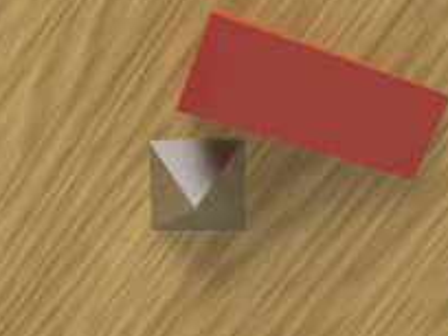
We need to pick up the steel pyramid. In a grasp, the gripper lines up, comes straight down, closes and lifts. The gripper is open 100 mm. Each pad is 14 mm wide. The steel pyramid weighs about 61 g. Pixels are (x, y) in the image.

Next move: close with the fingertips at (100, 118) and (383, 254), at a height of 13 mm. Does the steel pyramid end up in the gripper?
No
